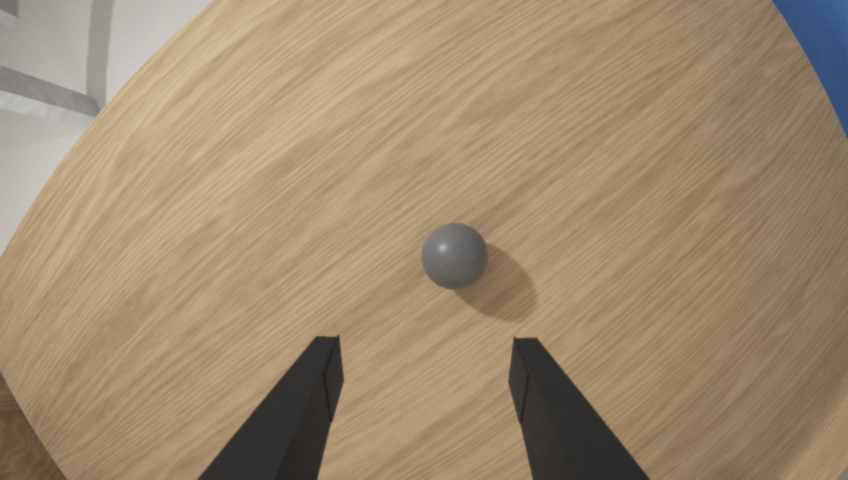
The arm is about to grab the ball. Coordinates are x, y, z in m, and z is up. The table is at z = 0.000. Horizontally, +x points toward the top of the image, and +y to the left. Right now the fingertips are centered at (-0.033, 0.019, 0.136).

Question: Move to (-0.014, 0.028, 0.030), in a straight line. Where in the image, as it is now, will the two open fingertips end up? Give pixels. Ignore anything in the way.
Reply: (364, 262) and (458, 263)

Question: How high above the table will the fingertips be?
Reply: 0.030 m

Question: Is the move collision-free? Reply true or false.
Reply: false

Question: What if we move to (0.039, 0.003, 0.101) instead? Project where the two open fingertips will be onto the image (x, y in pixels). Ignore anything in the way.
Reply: (401, 142) and (536, 145)

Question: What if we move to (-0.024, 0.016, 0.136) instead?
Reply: (352, 332) and (523, 332)
